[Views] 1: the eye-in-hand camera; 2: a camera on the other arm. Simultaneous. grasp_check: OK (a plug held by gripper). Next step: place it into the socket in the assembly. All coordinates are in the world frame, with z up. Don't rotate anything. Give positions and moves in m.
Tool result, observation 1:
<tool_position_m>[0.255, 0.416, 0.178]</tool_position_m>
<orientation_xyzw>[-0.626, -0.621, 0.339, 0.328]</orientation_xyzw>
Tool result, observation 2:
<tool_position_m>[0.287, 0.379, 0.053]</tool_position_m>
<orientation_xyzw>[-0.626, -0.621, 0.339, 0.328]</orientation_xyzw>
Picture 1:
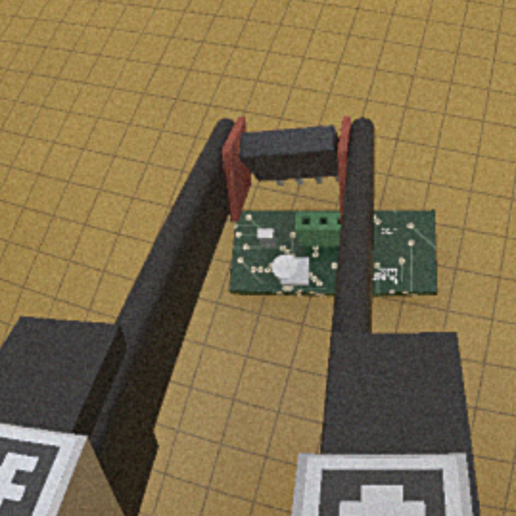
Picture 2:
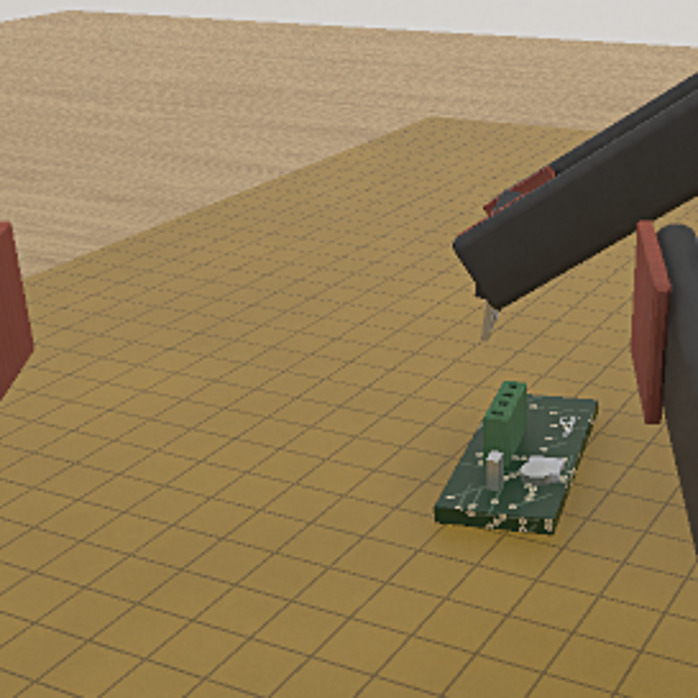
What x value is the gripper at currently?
0.287 m

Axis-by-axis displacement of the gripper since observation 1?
[0.032, -0.037, -0.125]
